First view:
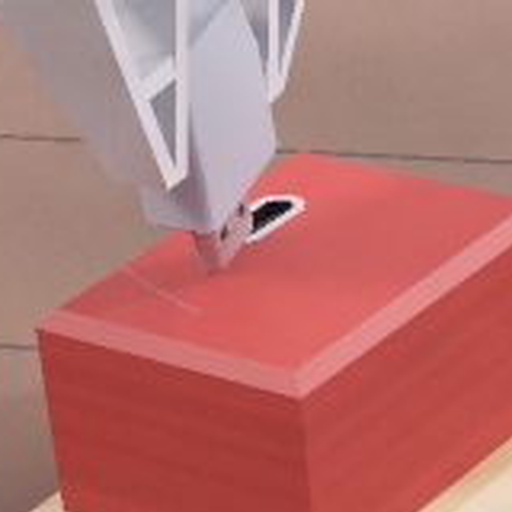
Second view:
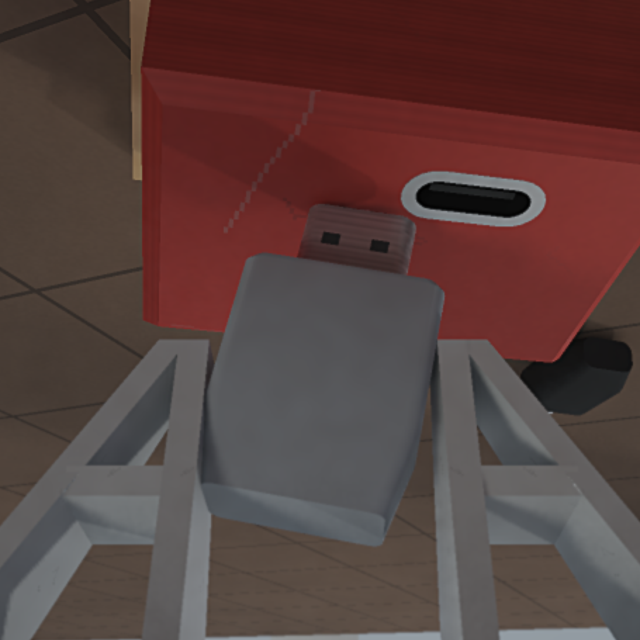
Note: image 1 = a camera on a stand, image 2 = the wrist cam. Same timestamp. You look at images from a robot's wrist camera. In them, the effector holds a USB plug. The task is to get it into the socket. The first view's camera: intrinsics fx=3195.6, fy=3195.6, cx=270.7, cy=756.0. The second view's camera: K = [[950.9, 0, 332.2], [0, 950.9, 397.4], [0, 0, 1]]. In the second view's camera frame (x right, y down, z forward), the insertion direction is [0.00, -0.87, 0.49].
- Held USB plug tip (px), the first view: (227, 249)
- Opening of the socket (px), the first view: (259, 219)
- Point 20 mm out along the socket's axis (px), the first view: (237, 18)
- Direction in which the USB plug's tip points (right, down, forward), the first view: [0.16, 0.69, 0.70]
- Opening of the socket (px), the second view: (473, 199)
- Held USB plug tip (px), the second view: (362, 218)
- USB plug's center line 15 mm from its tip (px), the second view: (323, 386)
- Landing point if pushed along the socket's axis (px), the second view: (362, 208)
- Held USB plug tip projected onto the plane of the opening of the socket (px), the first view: (228, 258)
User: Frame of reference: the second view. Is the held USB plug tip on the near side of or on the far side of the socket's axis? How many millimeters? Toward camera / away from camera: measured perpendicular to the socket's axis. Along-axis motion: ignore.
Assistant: 0.1 mm to the far side
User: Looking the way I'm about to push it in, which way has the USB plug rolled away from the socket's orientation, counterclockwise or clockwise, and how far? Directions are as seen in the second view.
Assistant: Counterclockwise, 10°.
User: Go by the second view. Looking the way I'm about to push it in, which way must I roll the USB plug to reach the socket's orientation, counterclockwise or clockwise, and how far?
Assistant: Clockwise, 10°.
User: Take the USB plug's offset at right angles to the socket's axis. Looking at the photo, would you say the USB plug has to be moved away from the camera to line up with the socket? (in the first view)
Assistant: Yes
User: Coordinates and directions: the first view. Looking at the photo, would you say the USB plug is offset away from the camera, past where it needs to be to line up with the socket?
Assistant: No
